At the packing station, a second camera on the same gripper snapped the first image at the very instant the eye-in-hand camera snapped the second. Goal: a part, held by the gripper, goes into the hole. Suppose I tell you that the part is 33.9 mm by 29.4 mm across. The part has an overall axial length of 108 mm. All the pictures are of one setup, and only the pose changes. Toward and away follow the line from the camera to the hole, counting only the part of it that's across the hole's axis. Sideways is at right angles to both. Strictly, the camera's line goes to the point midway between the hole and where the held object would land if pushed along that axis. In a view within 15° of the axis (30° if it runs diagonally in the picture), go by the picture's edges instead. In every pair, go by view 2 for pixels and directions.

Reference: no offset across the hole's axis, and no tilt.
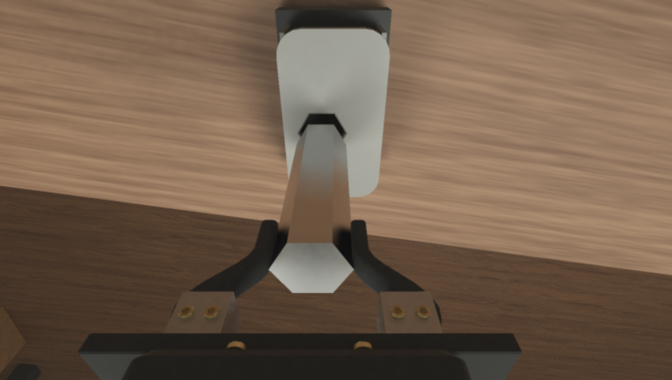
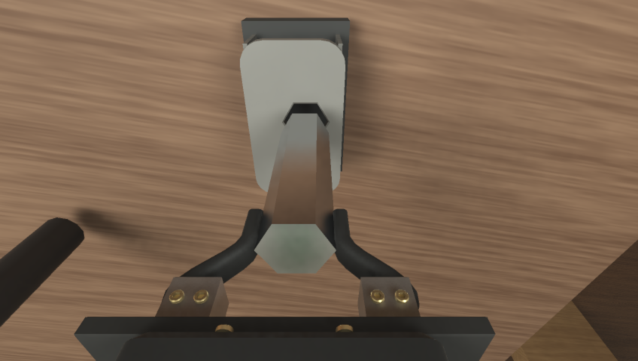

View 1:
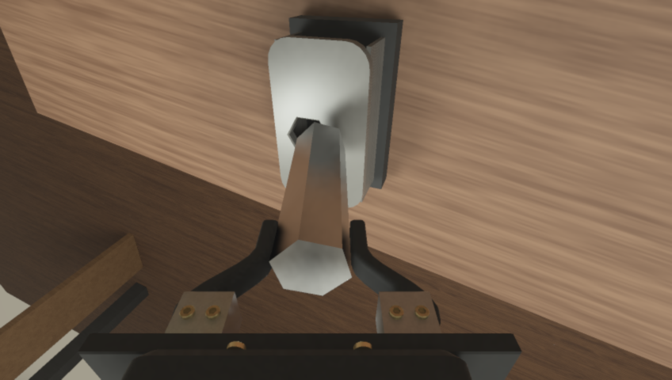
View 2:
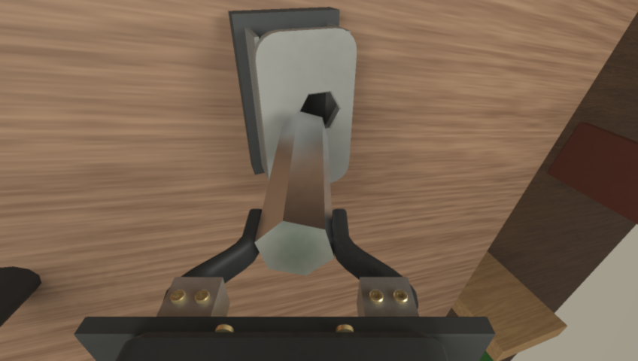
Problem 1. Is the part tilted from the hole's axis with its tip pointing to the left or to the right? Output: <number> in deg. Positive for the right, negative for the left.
16.4

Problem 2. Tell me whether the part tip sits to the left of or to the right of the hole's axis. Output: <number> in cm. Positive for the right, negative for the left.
-1.79

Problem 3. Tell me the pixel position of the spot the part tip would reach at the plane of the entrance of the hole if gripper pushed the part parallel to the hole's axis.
[297, 123]
